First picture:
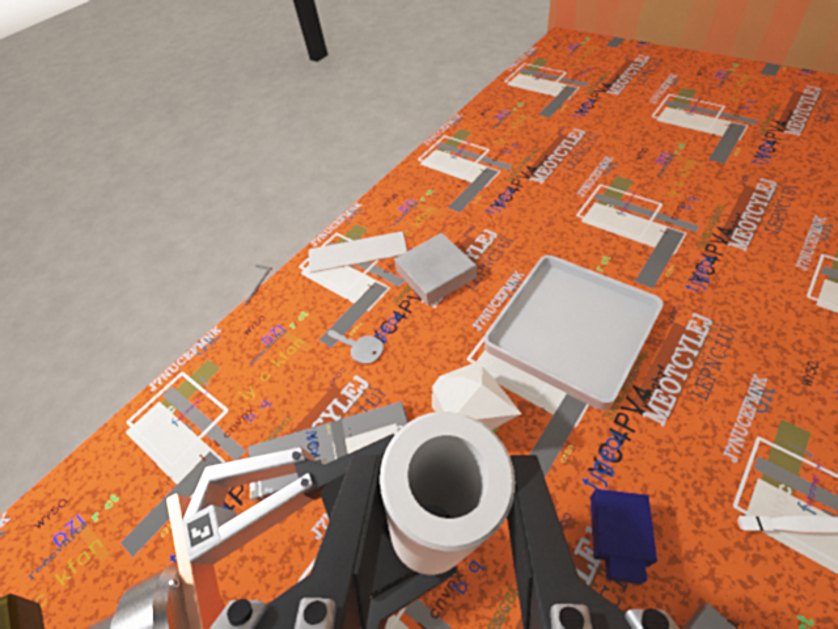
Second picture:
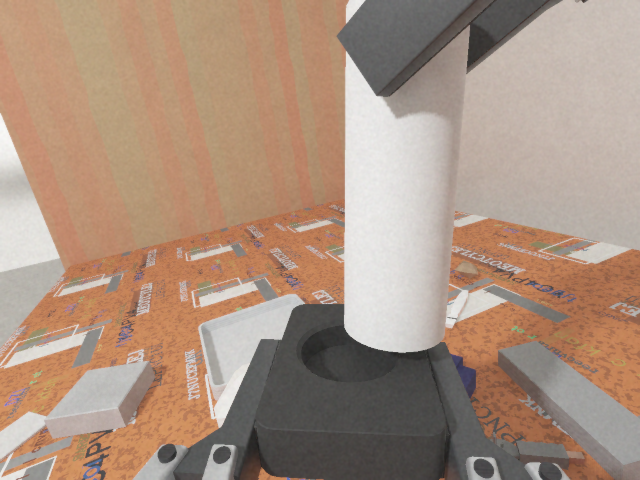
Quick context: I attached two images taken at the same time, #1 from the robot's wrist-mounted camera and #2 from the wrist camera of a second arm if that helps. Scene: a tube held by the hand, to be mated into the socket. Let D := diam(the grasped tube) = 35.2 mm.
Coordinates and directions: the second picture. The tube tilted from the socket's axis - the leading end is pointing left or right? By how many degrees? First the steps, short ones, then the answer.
Leading end at [393, 325]
50 mm back along its center line: [399, 185]
If it were straight, that would be at [395, 186]
The difference has a component of 4.1 px right
At about 3.17 px/mm, that's 4.1 / 3.17 = 1.3 mm
Its tail end leans asin(1.3 / 50) = 1° that way, so its leading end points left
So: Left, 1°
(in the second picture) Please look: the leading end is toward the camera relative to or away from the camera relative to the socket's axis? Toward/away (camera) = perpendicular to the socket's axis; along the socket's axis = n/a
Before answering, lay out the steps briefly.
Leading end at [393, 325], socket at [349, 346]
Gap along the axis ≈ 7.5 mm
Pushed straight in, it lands at [392, 343]
Its miss has a component of 4.5 px away from the camera
Scale that way ≈ 1.57 px/mm
Offset = 4.5 / 1.57 = 2.9 mm
So: Away
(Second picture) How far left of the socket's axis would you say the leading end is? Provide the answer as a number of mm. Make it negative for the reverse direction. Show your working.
Leading end at [393, 325], socket at [349, 346]
Gap along the axis ≈ 7.5 mm
Pushed straight in, it lands at [392, 343]
Its miss has a component of 43.6 px right
Scale that way ≈ 2.77 px/mm
Offset = 43.6 / 2.77 = 15.7 mm
So: -15.7
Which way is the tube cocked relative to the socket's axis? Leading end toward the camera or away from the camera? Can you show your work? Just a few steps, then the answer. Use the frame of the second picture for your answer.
Leading end at [393, 325]
50 mm back along its center line: [399, 185]
If it were straight, that would be at [395, 186]
The difference has a component of 1.3 px away from the camera
At about 0.51 px/mm, that's 1.3 / 0.51 = 2.5 mm
Its tail end leans asin(2.5 / 50) = 3° that way, so its leading end points toward the camera
So: Toward
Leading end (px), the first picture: [430, 529]
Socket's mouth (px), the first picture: [411, 501]
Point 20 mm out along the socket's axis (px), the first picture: [409, 492]
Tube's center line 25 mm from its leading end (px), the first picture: [433, 520]
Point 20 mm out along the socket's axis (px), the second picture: [348, 296]
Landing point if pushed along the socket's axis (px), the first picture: [430, 531]
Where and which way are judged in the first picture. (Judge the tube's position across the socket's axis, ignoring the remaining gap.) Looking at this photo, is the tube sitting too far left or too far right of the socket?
It's sitting too far right.
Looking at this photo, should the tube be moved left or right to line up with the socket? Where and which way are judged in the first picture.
It should be moved left.
